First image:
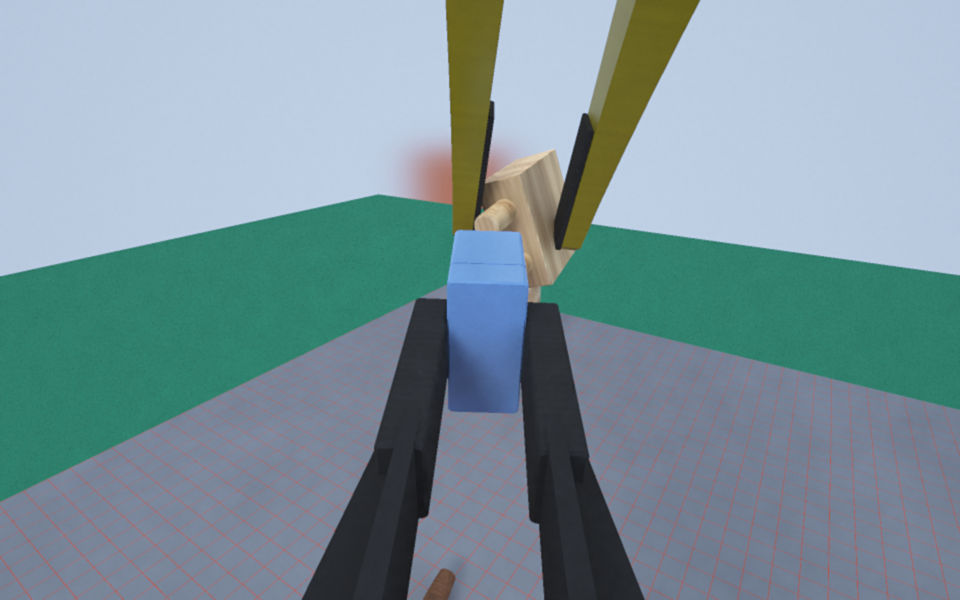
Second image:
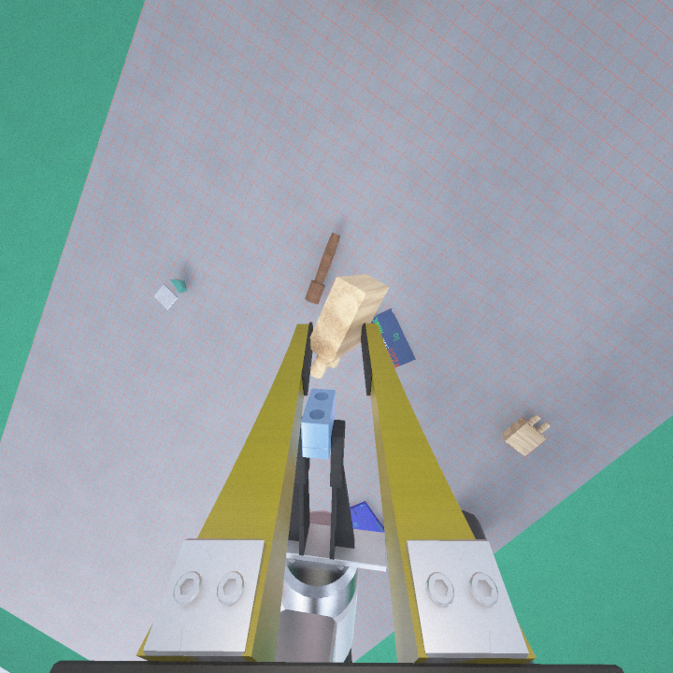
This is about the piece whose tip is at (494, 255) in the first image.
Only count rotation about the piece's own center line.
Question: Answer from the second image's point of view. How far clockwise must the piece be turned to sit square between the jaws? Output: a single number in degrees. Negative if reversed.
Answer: -27.7
